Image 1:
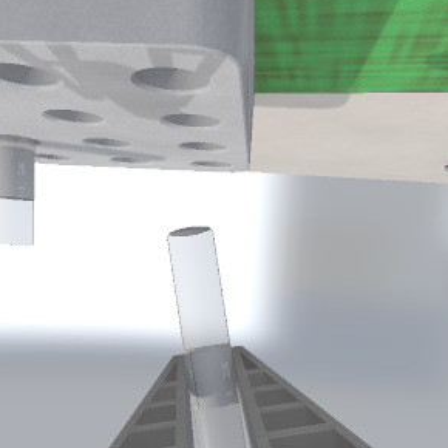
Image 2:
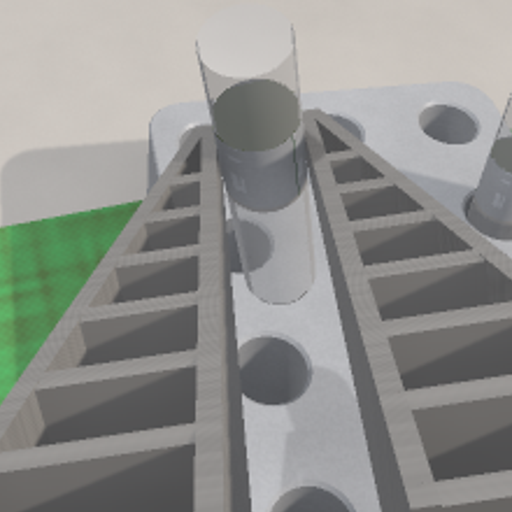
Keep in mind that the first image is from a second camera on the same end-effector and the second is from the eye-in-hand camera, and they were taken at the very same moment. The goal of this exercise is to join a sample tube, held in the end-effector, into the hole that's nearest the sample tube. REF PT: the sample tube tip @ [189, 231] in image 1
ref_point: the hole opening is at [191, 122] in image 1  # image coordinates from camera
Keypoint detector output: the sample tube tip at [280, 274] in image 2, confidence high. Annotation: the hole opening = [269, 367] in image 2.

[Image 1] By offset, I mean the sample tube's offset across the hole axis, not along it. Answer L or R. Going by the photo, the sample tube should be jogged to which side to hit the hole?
L
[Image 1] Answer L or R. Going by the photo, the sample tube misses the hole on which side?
R
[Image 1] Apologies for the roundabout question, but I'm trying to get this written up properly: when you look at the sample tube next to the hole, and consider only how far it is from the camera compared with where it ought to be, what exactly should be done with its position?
Move it closer to the camera
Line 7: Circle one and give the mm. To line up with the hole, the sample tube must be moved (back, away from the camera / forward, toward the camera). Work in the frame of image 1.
Forward, toward the camera, 0.8 mm
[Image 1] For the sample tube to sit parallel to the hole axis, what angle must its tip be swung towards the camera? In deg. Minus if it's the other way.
+9
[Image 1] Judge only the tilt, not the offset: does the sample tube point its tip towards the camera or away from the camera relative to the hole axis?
Away
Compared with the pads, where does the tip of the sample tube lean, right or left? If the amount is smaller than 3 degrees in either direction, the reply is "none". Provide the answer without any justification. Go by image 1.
none
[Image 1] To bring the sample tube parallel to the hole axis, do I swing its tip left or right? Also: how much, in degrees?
Right, 12 degrees
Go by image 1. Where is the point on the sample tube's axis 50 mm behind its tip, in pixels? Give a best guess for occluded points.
[216, 409]
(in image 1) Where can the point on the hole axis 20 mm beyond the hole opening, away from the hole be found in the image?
[187, 198]
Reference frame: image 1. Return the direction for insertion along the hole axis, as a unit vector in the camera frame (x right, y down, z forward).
[0.06, -0.99, -0.13]
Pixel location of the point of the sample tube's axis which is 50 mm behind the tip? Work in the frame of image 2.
[255, 107]
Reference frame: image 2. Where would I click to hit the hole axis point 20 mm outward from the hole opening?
[281, 307]
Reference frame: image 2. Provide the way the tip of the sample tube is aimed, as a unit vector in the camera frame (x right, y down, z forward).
[0.09, 0.64, 0.76]
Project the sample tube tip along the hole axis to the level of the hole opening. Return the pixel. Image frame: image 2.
[264, 363]
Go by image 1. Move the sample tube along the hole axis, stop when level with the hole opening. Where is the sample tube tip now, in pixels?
[195, 123]
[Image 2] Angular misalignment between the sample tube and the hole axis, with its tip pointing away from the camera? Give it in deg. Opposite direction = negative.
+12
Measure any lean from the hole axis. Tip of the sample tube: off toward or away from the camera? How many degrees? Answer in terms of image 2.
Away, 12°
